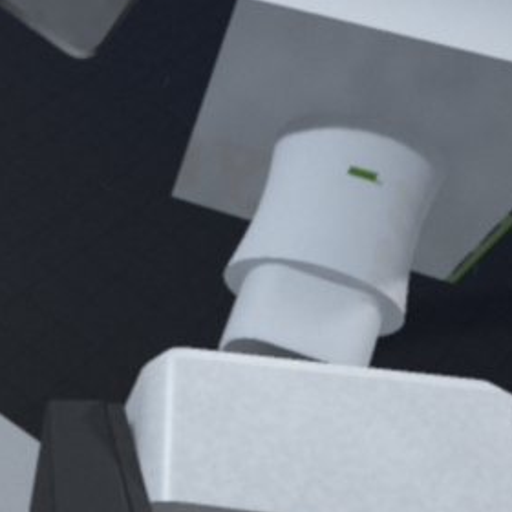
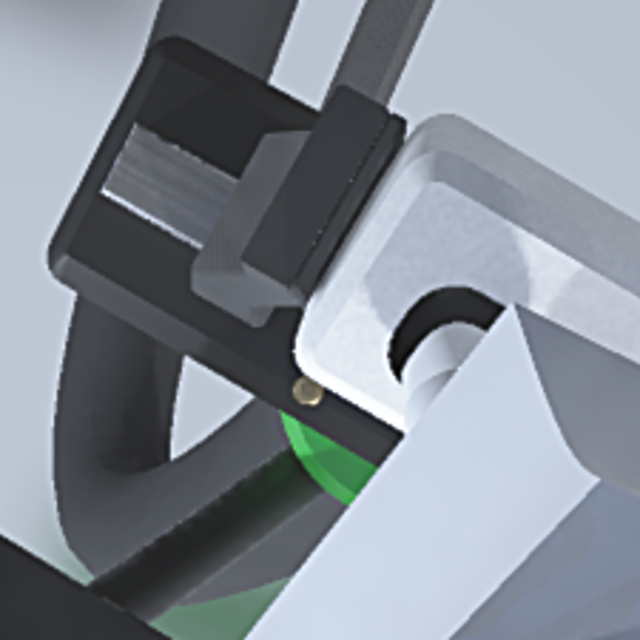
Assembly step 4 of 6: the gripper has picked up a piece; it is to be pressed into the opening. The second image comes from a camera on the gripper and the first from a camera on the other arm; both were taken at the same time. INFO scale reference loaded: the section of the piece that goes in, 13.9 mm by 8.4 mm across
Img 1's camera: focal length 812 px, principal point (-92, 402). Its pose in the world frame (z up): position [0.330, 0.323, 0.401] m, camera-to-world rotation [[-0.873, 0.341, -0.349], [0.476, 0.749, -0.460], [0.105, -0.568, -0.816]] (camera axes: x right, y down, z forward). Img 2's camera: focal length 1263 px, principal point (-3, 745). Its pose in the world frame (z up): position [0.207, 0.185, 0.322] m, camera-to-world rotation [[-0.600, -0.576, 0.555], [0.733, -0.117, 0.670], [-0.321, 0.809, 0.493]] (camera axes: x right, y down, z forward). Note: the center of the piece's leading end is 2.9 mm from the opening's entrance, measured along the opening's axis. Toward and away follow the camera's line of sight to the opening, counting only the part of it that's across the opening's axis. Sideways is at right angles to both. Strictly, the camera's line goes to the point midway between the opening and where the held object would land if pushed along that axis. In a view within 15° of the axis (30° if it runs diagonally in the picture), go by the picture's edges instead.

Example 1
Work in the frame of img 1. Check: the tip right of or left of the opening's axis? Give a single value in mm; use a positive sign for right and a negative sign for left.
0.2

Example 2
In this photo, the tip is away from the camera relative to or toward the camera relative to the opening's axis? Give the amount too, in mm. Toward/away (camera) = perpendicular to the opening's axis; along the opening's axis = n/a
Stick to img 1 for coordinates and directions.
Toward, 0.2 mm
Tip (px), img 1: (286, 370)
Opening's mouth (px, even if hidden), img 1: (284, 396)
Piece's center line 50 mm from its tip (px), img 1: (398, 35)
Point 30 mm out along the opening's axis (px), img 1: (279, 164)
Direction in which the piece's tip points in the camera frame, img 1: [-0.43, 0.84, -0.32]
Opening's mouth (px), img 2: (476, 362)
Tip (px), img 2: (475, 376)
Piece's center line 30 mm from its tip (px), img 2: (561, 581)
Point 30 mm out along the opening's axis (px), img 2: (471, 510)
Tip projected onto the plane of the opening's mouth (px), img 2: (476, 365)
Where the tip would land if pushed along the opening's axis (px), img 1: (286, 395)

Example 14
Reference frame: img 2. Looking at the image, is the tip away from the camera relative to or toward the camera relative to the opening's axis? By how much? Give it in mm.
Away, 0.3 mm
